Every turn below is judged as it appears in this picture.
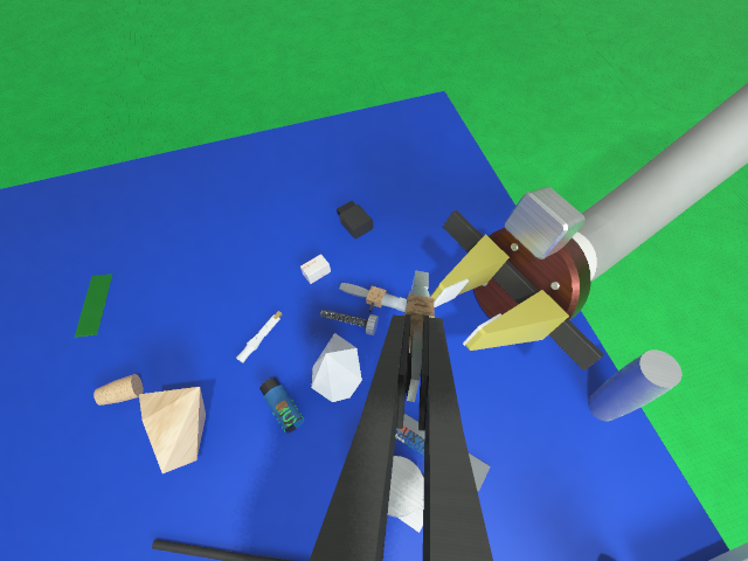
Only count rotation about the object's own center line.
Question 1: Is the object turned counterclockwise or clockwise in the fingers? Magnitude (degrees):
Clockwise, 7°
